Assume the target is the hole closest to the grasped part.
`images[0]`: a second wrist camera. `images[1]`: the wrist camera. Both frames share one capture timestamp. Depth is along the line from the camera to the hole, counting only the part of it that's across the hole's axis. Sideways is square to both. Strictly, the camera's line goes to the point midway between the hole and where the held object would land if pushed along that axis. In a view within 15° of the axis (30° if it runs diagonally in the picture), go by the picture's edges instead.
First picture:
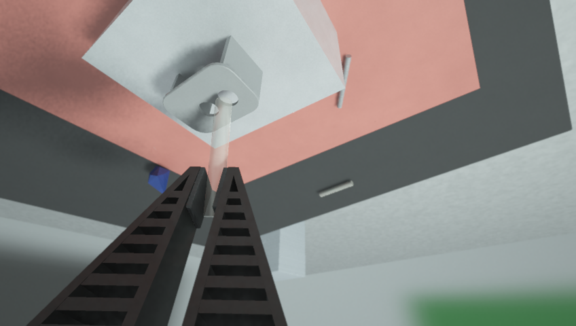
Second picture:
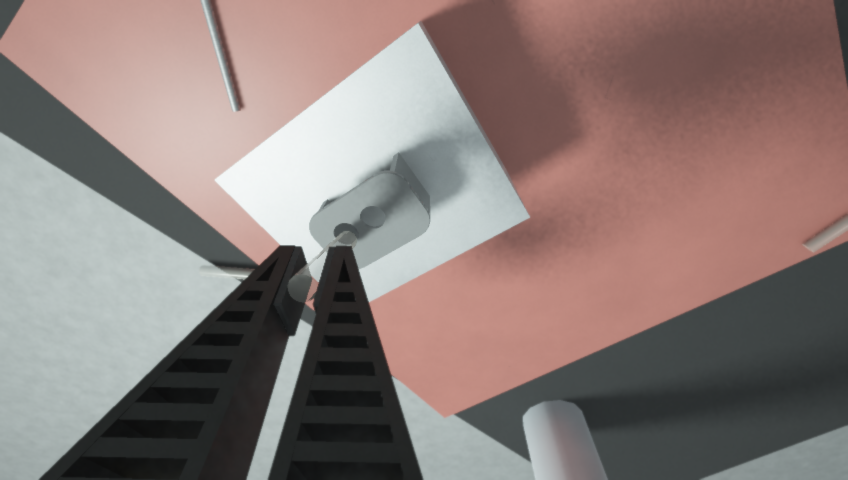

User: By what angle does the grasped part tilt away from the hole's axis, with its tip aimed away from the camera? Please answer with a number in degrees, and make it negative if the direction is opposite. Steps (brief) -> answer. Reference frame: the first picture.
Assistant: If it were straight, the grasped part would be seen about 44° from end-on
It's seen about 61° from end-on
Its tail end leans 61 - 44 = 17° away from the camera, so its tip points toward the camera
Final answer: -17
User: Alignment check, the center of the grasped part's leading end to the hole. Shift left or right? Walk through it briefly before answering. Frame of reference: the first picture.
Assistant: Tip at (224,100), hole at (227,98)
Gap along the axis ≈ 3.0 mm
Pushed straight in, it lands at (224,96)
Its miss has a component of 3.1 px left
Scale that way ≈ 1.99 px/mm
Offset = 3.1 / 1.99 = 1.6 mm
Final answer: Right
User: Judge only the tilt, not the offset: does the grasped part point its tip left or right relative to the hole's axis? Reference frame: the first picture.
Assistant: Left
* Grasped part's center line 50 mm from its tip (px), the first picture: (214,197)
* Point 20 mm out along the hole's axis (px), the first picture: (221,126)
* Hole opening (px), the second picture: (346,233)
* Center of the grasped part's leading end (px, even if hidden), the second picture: (347,239)
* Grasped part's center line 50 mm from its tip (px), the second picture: (312,278)
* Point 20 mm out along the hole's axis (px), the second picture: (336,259)
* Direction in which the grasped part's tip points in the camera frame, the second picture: [0.02, -0.23, 0.97]
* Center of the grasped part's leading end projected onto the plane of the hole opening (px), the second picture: (349,236)
